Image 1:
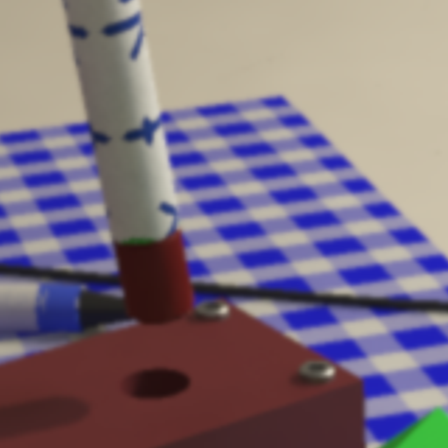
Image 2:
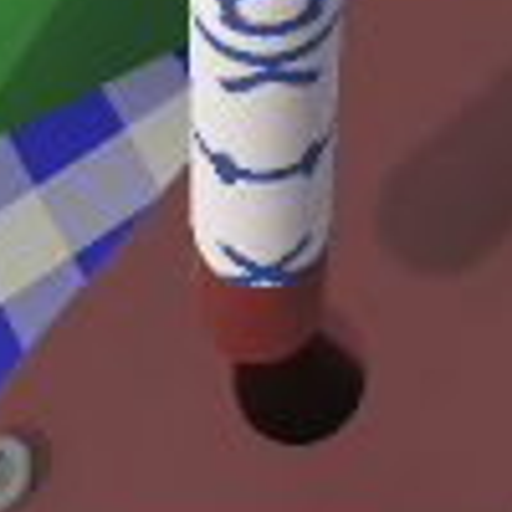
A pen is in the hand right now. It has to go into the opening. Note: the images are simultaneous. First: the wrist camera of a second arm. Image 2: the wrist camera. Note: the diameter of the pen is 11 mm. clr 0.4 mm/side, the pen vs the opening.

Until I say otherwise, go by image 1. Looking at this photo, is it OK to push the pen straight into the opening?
No. Swing the pen's top 6° right and 2° to the far side, pivoting on its lower end. Shift the pen 1.9 mm left and 2.0 mm to the far side. Then push it straight in.

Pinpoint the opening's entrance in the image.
[154, 383]

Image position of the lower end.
[161, 312]

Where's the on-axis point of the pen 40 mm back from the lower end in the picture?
[115, 75]

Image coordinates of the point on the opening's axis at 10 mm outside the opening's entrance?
[150, 327]

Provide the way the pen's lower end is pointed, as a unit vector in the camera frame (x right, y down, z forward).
[0.16, 0.86, 0.48]

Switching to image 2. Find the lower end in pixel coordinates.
[259, 300]

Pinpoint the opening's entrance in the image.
[300, 371]

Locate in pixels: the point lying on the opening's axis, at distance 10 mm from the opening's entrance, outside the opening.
[292, 328]

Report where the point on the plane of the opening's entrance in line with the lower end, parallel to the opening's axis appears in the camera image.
[271, 358]

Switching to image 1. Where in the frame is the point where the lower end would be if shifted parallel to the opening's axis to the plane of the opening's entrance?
[167, 387]

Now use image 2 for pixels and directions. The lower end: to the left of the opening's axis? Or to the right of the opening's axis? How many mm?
left, 2.2 mm

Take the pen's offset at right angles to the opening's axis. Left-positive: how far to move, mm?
-2.2 mm
